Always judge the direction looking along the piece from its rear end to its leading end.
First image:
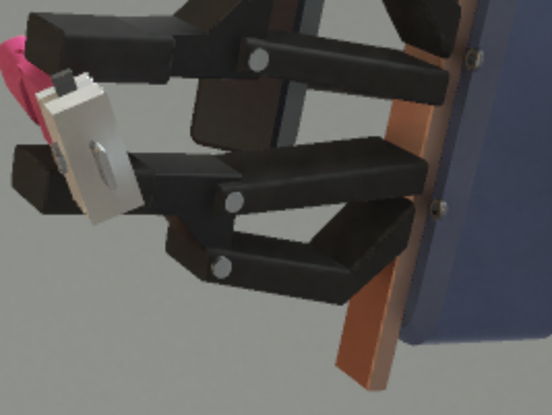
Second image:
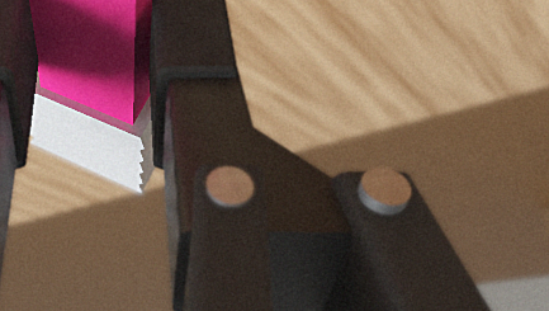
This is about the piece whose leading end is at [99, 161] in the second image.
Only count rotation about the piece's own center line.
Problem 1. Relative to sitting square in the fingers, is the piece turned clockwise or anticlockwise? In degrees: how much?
Clockwise, 26°
